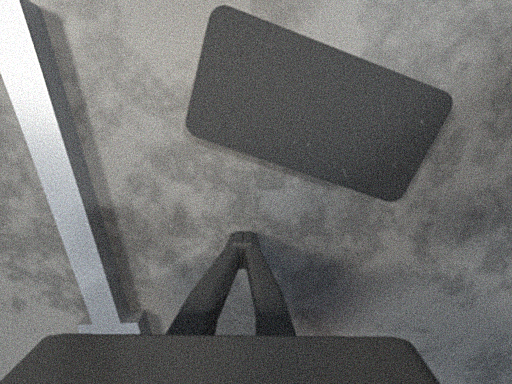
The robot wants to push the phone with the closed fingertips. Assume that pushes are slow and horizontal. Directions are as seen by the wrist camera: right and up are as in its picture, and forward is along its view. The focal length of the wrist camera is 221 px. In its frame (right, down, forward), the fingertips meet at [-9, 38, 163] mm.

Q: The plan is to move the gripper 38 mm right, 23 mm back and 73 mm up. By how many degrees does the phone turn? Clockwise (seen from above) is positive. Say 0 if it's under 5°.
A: 0

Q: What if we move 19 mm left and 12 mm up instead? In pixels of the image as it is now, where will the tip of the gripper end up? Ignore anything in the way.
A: [218, 227]
